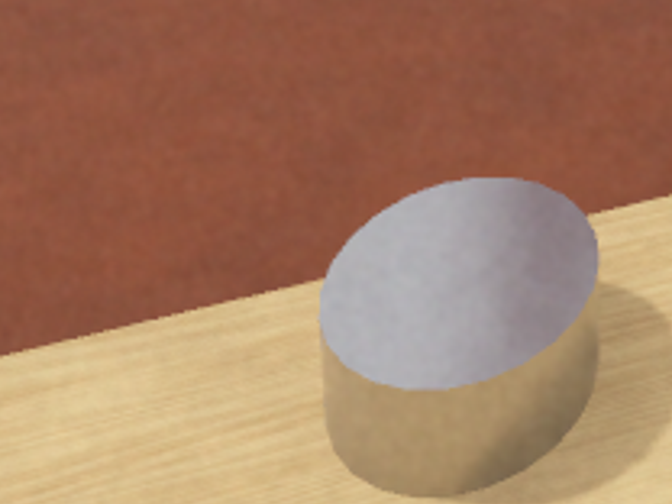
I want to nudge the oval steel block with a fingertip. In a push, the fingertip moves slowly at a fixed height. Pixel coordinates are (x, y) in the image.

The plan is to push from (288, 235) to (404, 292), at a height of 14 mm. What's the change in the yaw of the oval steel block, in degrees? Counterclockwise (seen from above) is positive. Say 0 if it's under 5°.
0
